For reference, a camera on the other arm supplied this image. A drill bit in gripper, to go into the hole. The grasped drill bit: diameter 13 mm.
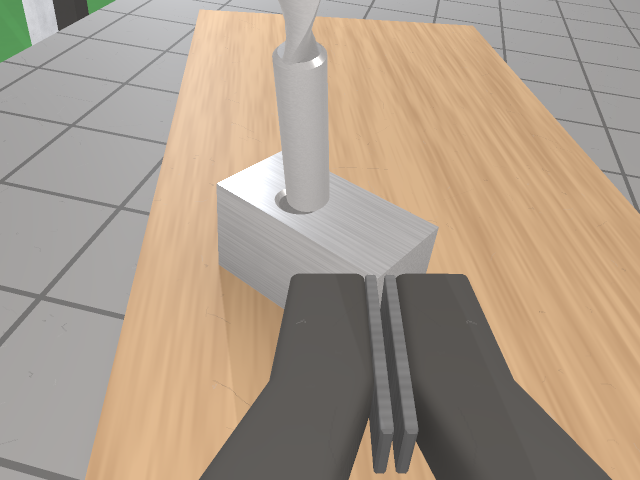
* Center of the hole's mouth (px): (298, 200)
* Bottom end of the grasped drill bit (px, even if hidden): (308, 198)
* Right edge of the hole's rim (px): (317, 202)
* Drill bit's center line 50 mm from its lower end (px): (299, 52)
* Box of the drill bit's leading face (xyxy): [291, 186, 325, 211]
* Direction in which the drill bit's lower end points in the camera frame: [0.04, 0.63, 0.77]
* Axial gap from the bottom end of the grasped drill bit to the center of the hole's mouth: 14.2 mm
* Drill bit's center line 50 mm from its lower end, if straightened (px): (323, 32)
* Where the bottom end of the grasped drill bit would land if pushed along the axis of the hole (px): (304, 235)
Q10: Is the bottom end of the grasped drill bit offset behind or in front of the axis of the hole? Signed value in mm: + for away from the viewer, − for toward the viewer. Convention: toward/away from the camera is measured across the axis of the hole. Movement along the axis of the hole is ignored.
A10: -19.1
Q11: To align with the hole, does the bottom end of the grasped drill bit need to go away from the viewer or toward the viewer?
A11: Away
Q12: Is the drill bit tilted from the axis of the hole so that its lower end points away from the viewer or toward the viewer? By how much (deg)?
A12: Away, 13°
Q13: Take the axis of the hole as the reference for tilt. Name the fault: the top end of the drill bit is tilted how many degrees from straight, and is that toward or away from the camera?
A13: 13 degrees toward the camera
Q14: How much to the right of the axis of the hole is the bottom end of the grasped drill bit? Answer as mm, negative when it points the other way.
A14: 3.1
